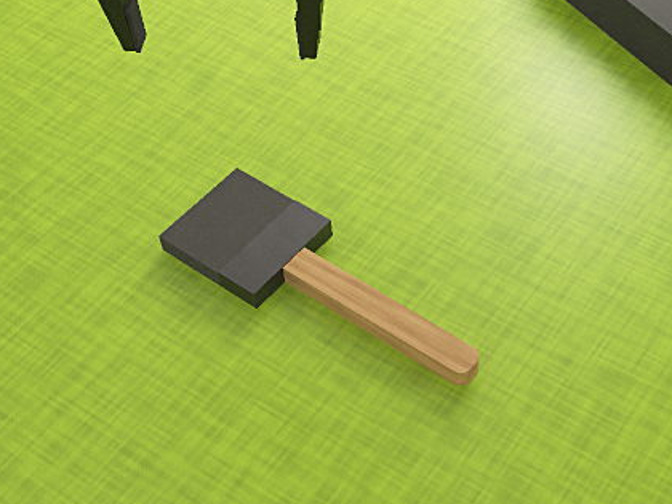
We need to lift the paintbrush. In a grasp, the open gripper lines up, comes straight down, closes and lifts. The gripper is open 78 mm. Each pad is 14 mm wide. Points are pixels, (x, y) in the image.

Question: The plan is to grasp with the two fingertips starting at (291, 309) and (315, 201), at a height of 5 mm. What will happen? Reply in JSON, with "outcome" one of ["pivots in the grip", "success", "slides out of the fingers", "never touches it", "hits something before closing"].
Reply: {"outcome": "success"}
